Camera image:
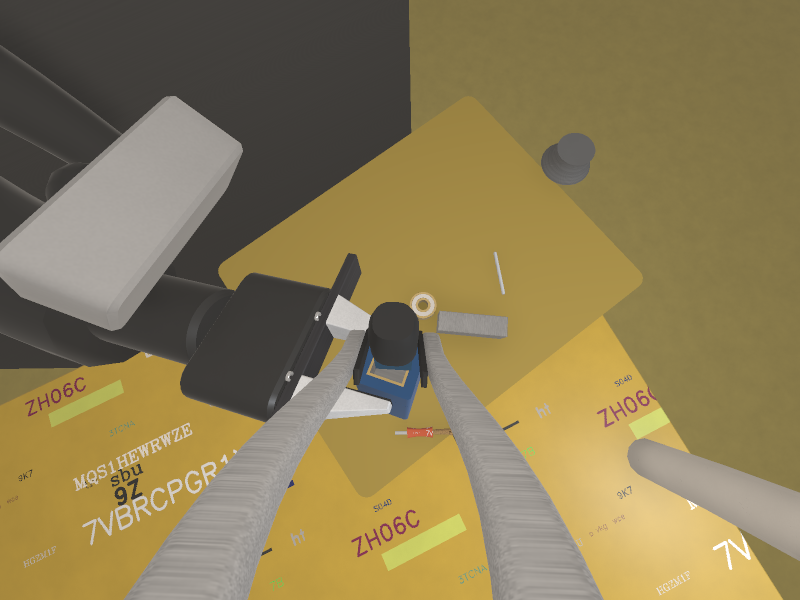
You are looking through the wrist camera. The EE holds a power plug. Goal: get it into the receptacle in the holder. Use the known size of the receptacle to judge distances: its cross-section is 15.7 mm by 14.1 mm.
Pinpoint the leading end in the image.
[394, 354]
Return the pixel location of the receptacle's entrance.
[390, 364]
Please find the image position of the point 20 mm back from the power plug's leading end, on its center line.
[393, 335]
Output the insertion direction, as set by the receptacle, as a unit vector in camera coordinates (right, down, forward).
[-0.01, 0.51, 0.86]
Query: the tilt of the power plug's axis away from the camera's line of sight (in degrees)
21
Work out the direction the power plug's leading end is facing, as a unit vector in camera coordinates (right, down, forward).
[0.00, 0.50, 0.86]
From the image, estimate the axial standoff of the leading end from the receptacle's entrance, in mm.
12.8
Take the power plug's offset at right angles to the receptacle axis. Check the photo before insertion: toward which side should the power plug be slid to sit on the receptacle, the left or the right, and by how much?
The left, 1.8 mm
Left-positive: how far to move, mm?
1.8 mm
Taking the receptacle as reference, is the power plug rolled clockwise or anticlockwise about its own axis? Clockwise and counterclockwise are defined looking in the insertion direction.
Anticlockwise
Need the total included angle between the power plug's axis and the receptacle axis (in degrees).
0
